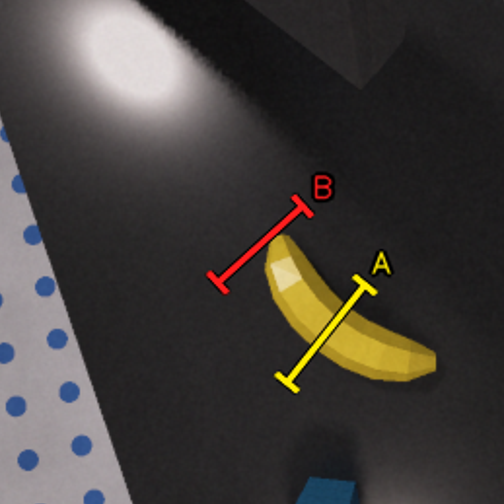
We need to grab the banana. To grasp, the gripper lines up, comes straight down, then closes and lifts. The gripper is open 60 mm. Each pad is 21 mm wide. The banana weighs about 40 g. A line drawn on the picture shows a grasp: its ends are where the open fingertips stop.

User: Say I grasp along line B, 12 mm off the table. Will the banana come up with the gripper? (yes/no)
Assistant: no
